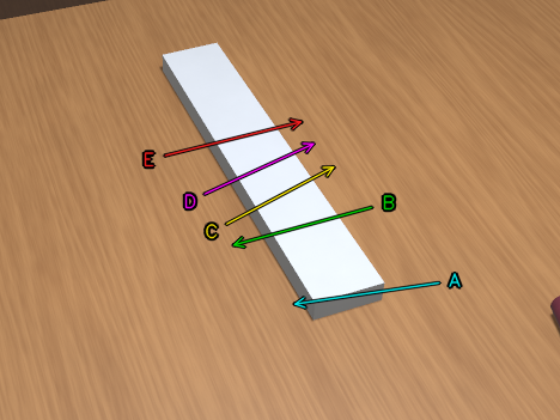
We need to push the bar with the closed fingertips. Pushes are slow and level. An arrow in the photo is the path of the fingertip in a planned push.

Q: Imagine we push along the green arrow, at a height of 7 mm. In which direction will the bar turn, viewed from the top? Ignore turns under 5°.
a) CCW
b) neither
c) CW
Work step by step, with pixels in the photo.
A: The push goes from [371, 207] to [234, 244].
In the photo, it goes mostly left.
The center of mass is at [258, 162].
The push's line passes below the center of mass.
Pushing left, below the center of mass, turns it clockwise.
Answer: c
